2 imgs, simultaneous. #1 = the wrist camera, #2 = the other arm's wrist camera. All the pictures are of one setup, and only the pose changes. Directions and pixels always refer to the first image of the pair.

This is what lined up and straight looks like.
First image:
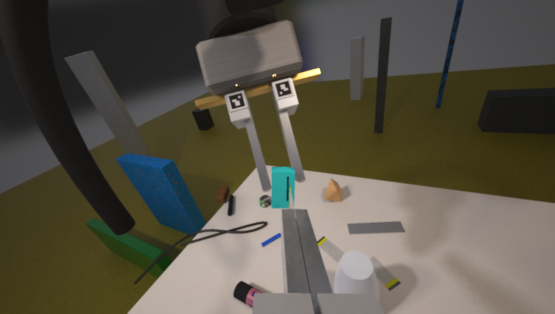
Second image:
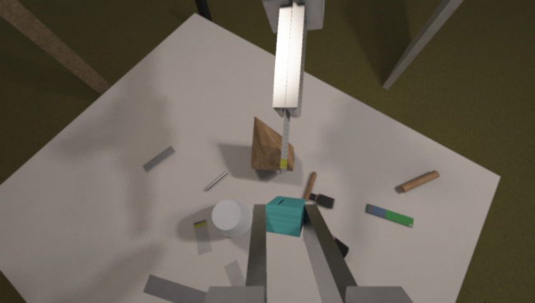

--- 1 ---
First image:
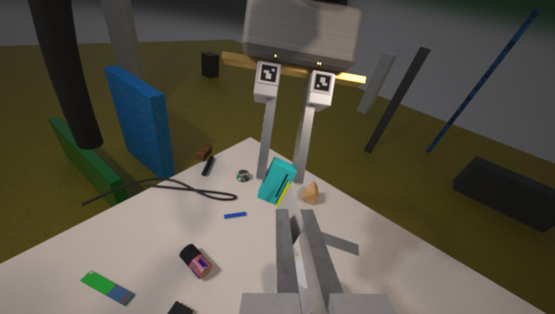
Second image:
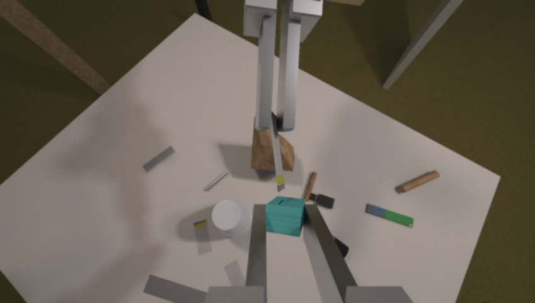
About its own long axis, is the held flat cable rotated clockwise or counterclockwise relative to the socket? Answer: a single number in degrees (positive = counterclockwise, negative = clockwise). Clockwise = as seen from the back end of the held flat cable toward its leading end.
0.0
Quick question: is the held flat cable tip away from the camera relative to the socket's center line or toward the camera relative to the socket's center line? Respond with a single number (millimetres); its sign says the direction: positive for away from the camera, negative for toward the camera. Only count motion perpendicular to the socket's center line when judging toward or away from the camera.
0.0
